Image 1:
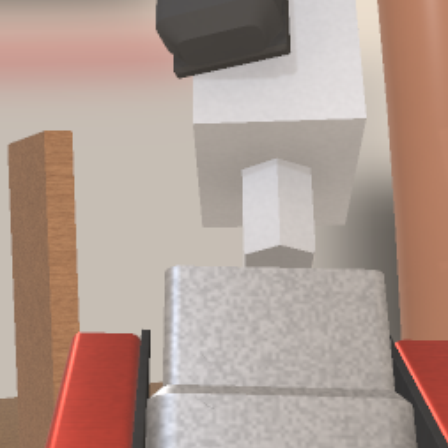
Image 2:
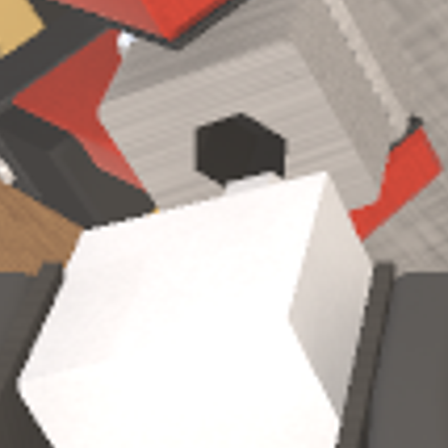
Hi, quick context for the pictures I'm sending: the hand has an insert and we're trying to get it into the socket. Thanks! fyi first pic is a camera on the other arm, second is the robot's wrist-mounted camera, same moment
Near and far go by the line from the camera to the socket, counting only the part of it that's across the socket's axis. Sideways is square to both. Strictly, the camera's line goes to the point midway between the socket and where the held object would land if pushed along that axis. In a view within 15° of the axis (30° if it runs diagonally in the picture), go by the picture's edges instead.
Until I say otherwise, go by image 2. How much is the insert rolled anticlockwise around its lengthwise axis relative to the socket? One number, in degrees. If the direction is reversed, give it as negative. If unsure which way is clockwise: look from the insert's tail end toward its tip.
-5.0

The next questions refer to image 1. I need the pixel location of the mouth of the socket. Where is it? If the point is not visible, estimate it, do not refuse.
[263, 313]

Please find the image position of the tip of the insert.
[279, 262]

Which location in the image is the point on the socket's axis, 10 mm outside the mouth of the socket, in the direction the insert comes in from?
[261, 235]

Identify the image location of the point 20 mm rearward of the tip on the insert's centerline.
[273, 125]

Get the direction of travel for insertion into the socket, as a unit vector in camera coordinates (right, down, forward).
[-0.03, 0.90, -0.44]

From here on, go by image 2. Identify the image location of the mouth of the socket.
[240, 154]

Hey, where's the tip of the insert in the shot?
[266, 206]

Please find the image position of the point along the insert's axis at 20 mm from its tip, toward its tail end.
[226, 332]

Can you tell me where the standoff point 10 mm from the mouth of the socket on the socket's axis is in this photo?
[221, 209]

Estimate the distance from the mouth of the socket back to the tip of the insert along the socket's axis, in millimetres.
8 mm

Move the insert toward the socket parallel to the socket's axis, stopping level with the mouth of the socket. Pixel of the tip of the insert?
[280, 161]

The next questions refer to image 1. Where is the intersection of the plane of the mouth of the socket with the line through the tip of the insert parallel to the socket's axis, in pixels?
[281, 325]

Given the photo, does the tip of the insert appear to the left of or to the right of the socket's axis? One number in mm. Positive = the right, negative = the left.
2

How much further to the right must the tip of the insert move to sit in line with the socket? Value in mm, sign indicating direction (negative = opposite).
-2
